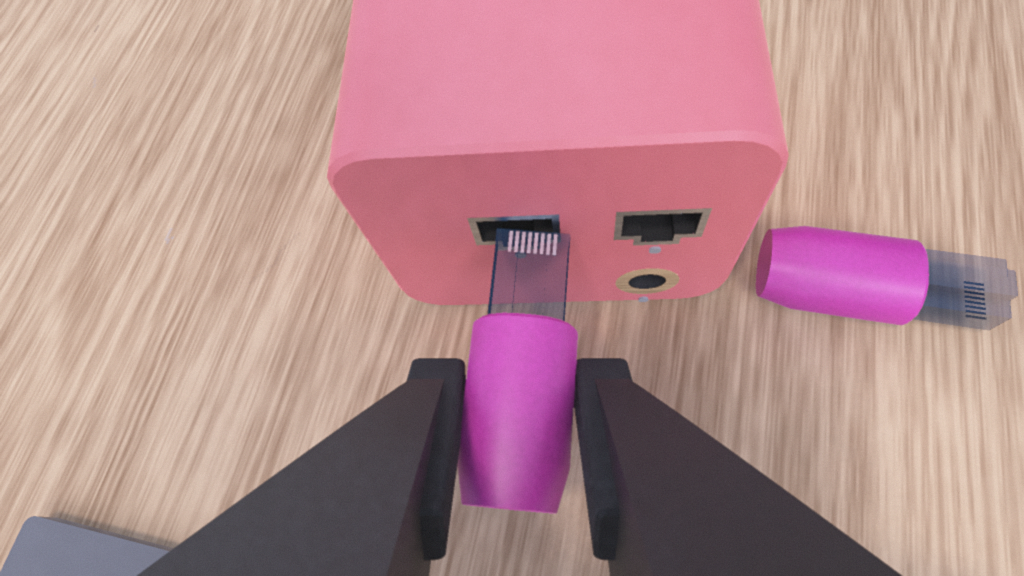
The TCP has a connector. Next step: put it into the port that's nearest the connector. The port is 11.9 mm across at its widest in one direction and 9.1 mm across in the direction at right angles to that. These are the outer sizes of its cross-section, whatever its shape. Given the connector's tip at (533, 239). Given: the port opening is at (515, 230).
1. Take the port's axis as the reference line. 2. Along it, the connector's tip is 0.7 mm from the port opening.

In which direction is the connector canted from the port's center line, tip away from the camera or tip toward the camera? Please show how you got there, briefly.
Tip at (533, 239)
30 mm back along its center line: (516, 425)
If it were straight, that would be at (533, 425)
The difference has a component of 1.7 px away from the camera
At about 1.32 px/mm, that's 1.7 / 1.32 = 1.3 mm
Its tail end leans asin(1.3 / 30) = 2° that way, so its tip points toward the camera
Answer: Toward
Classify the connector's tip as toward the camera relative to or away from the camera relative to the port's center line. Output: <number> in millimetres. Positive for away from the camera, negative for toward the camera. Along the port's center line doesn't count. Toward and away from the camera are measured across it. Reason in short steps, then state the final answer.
Tip at (533, 239), port at (515, 230)
Gap along the axis ≈ 0.7 mm
Pushed straight in, it lands at (533, 235)
Its miss has a component of 4.7 px away from the camera
Scale that way ≈ 2.95 px/mm
Offset = 4.7 / 2.95 = 1.6 mm
Answer: 1.6
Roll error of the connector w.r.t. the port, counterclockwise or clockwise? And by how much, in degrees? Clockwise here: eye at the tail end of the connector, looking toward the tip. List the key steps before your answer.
Across its tip, its midline runs from (497, 236) to (569, 242)
Matched to the port, that would run from (498, 237) to (569, 240)
So it's rolled about 5° clockwise
Answer: Clockwise, 5 degrees
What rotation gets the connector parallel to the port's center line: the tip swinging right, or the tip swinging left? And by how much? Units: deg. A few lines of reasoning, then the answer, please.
Tip at (533, 239)
30 mm back along its center line: (516, 425)
If it were straight, that would be at (533, 425)
The difference has a component of 17.0 px left
At about 6.93 px/mm, that's 17.0 / 6.93 = 2.5 mm
Its tail end leans asin(2.5 / 30) = 5° that way, so its tip points right
Answer: Left, 5 degrees
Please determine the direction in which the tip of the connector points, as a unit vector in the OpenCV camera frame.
[0.09, -0.93, 0.35]
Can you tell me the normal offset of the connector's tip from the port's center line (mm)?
3.3 mm
